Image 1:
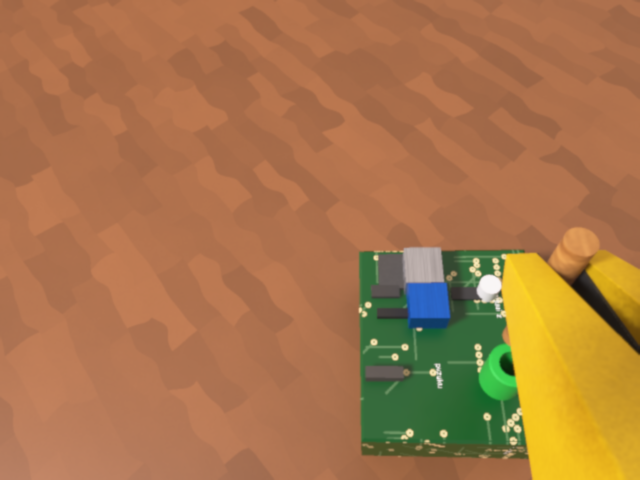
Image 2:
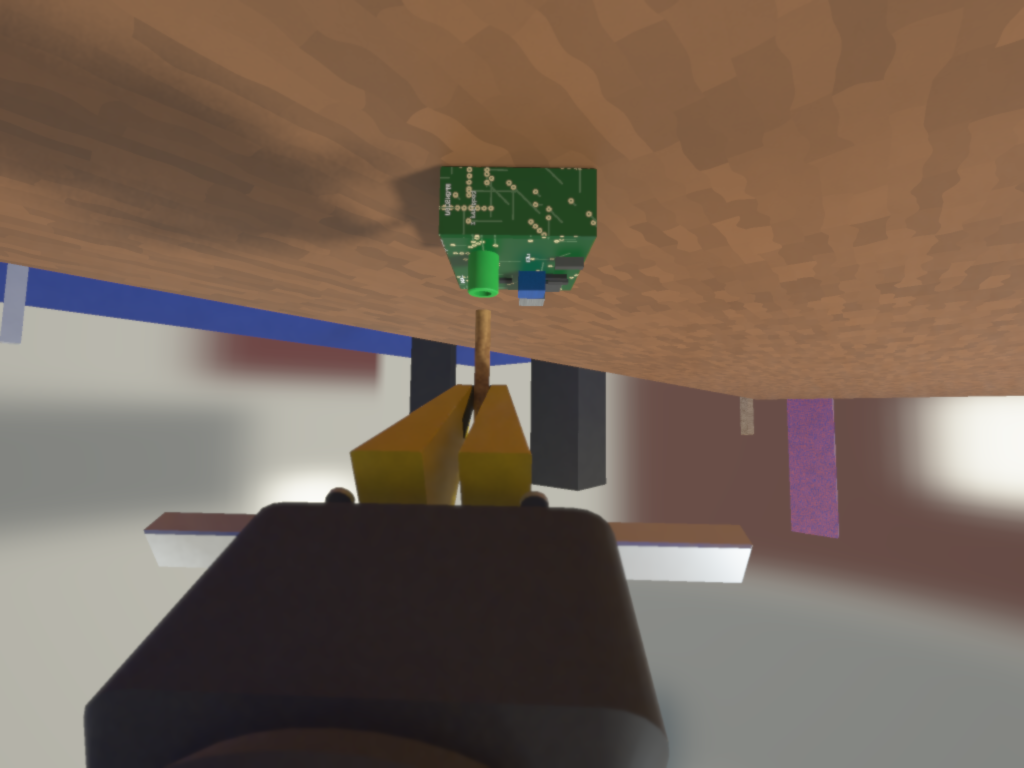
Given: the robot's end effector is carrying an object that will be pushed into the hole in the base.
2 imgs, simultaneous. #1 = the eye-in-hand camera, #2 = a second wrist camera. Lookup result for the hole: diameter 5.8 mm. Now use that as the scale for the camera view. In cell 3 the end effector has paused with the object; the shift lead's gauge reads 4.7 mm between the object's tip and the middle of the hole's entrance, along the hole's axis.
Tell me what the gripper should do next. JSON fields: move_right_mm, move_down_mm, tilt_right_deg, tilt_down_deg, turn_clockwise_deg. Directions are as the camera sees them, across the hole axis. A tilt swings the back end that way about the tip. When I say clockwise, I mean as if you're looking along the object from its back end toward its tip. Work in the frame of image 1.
{"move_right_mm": -0.3, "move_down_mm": 4.8, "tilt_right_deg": 0, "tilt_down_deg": 0, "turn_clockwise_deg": 0}
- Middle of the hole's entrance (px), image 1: [512, 363]
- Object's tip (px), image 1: [514, 336]
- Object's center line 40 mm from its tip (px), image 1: [577, 247]
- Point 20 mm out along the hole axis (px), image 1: [537, 332]
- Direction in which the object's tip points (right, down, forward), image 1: [0.07, 0.51, 0.86]
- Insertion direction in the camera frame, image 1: [0.07, 0.51, 0.86]
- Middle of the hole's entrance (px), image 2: [482, 293]
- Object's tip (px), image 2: [483, 311]
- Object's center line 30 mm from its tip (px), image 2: [481, 398]
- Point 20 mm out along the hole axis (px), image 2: [481, 353]
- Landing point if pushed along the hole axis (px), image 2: [483, 297]
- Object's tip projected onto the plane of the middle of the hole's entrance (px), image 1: [509, 343]
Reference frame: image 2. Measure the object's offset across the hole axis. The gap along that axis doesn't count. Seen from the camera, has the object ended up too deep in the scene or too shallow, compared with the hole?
Too deep
